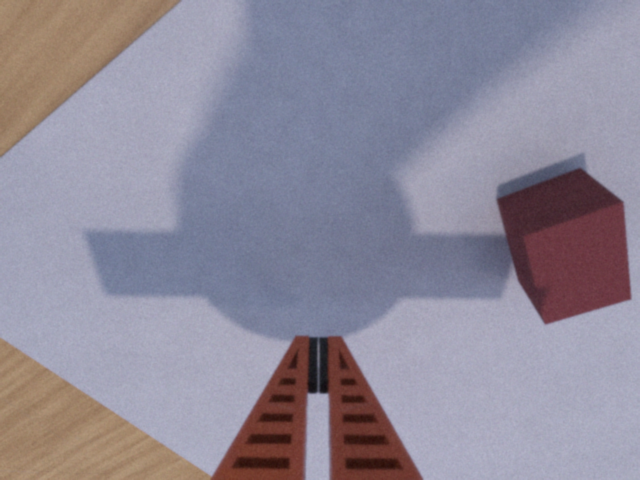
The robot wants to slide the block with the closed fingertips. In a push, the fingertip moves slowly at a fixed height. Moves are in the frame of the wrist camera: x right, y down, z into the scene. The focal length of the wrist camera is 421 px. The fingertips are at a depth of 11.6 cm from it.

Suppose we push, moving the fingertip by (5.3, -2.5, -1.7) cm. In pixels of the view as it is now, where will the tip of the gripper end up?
(543, 251)

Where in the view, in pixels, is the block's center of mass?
(562, 248)

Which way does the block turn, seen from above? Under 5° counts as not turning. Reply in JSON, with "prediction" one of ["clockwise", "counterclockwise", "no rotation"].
{"prediction": "clockwise"}

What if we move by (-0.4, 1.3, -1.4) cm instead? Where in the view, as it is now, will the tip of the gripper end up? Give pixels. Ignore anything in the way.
(302, 410)

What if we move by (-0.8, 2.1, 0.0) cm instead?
(289, 415)

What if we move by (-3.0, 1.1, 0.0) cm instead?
(210, 380)

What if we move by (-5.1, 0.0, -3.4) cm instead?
(56, 383)
